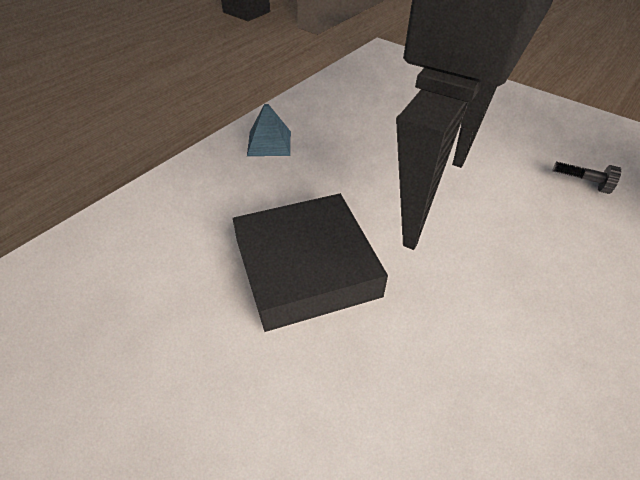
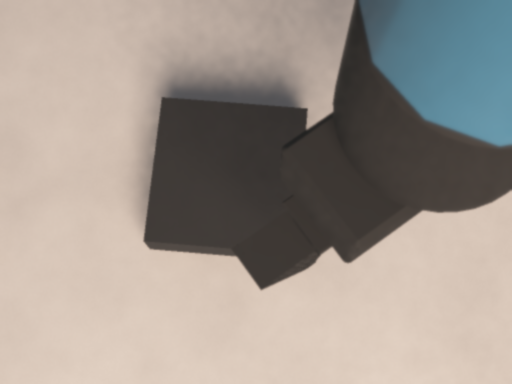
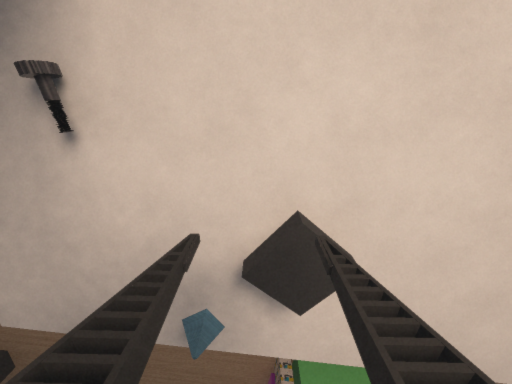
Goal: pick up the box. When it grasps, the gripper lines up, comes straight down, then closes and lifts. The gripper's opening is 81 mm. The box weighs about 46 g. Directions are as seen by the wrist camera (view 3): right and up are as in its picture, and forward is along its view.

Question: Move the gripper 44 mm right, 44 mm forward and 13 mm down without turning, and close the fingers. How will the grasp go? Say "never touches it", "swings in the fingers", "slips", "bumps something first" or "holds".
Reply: never touches it
